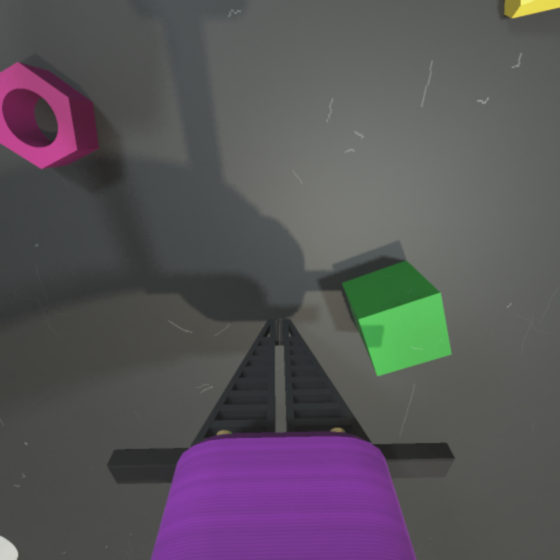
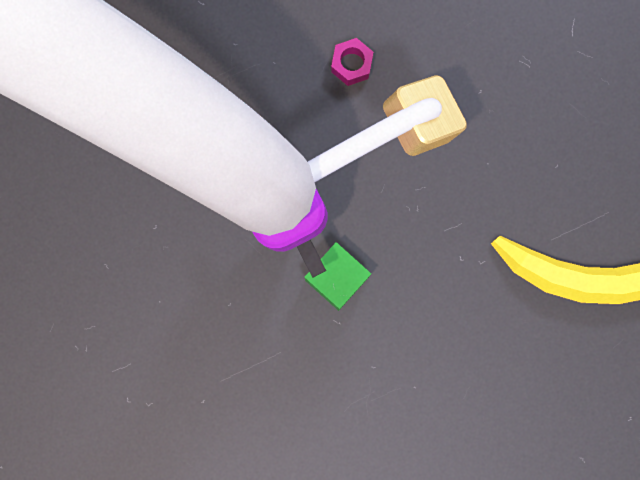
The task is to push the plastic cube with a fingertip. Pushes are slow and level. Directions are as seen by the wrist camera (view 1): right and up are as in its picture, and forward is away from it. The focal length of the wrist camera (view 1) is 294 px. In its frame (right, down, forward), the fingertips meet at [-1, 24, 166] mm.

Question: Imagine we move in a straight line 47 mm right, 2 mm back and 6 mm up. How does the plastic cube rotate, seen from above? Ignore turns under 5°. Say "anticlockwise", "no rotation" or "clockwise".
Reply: no rotation

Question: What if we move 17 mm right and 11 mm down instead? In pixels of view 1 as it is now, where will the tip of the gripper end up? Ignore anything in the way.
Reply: [308, 341]

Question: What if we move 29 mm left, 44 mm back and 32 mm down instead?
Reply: [209, 413]

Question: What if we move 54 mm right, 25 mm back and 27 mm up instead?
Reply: [390, 274]
